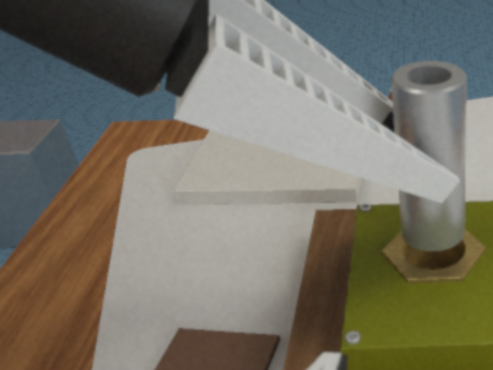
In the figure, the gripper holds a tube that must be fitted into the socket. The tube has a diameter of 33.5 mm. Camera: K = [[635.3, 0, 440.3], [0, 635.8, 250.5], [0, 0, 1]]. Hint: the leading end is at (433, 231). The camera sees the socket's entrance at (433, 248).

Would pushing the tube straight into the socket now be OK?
Yes. It's lined up and straight, so guide it straight in.
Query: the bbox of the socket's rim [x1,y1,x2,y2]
[401, 229, 465, 269]
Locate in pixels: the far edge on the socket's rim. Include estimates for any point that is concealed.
(433, 229)
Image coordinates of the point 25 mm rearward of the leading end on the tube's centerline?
(432, 191)
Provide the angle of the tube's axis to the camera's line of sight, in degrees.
53°
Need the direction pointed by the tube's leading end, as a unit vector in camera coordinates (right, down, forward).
[0.01, 0.78, 0.63]
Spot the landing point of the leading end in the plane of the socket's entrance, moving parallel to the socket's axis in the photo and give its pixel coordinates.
(433, 248)
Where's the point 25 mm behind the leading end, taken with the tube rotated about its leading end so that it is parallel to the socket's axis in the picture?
(432, 191)
